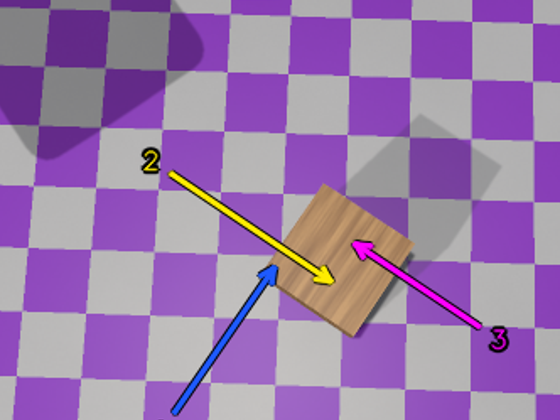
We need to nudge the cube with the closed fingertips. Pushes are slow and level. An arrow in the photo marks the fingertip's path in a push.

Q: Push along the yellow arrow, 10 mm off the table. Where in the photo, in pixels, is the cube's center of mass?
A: (337, 264)

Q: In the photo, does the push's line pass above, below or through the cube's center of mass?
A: Below it

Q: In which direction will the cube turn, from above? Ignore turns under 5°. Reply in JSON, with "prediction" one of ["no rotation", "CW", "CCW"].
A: {"prediction": "CCW"}
